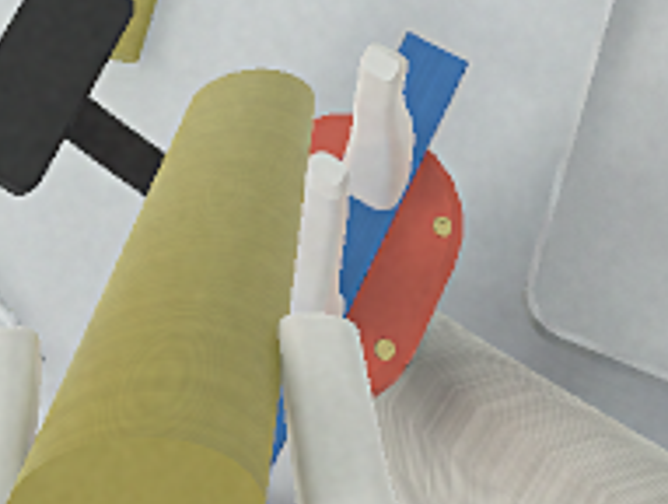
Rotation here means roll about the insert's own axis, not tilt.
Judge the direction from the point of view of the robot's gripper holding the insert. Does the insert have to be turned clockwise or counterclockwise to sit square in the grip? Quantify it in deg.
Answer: clockwise, 9°
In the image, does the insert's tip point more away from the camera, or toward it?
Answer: away
